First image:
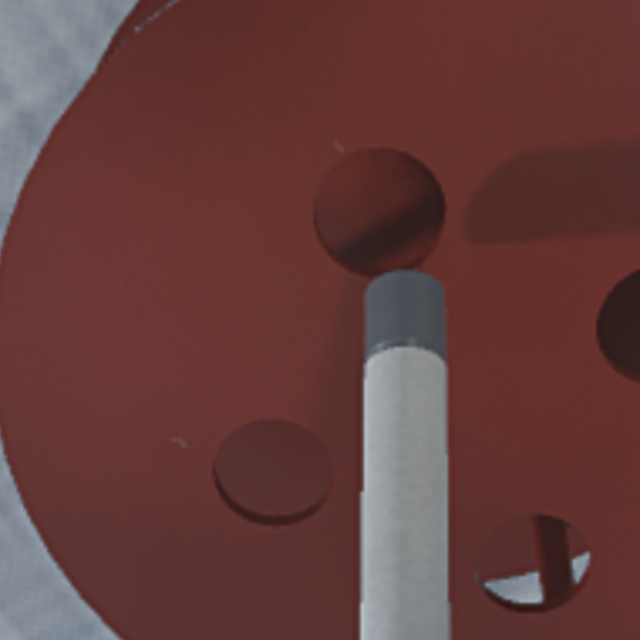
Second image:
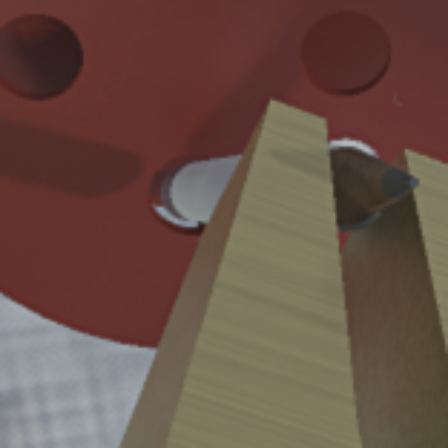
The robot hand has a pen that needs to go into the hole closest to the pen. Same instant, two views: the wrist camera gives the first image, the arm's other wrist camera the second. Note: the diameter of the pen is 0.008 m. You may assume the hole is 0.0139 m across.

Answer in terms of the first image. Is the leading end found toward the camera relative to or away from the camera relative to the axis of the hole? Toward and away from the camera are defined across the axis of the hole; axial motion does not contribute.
Away
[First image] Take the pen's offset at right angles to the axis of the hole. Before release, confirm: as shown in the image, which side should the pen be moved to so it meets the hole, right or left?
Left
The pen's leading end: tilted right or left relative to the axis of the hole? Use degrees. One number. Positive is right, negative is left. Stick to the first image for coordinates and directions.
0.7
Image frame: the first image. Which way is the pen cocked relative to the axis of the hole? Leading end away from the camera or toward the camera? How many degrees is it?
Toward, 32.4 deg
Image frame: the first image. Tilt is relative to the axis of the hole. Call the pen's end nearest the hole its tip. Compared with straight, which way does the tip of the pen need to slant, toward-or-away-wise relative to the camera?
Away from the camera
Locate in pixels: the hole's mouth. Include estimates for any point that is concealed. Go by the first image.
(379, 214)
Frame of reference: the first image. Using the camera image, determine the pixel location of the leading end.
(405, 287)
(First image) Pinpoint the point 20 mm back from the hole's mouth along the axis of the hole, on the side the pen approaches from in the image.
(378, 285)
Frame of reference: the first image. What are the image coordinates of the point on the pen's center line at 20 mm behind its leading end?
(405, 459)
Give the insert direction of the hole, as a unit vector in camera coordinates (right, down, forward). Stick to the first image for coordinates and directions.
[-0.01, -0.54, 0.84]
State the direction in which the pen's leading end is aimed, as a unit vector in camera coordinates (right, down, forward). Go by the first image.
[0.00, -0.91, 0.42]
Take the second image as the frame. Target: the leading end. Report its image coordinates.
(186, 192)
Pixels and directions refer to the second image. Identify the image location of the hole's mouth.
(193, 195)
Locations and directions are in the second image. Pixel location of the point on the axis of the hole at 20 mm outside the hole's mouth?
(187, 270)
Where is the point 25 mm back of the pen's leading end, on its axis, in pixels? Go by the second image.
(220, 190)
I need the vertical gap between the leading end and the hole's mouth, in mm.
8.4 mm
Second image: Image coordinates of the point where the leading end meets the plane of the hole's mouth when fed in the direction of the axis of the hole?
(189, 163)
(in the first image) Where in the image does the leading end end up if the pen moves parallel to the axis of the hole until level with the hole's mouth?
(404, 257)
